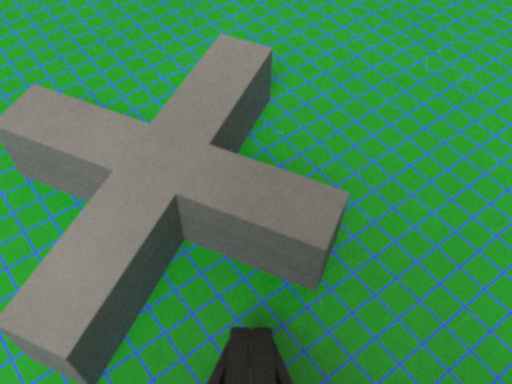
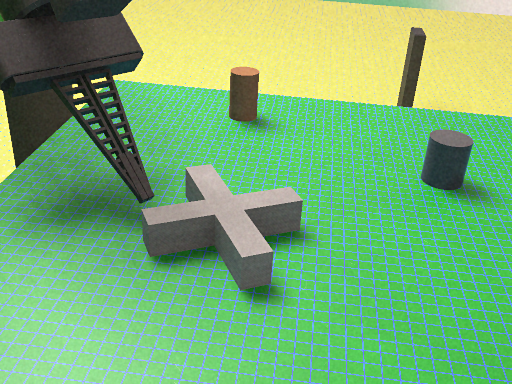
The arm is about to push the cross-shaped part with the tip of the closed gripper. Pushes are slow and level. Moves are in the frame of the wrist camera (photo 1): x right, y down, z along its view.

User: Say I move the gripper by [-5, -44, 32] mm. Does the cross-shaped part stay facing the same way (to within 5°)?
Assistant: No.

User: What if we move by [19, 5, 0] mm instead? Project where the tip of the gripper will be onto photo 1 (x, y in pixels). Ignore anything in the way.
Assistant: [321, 356]
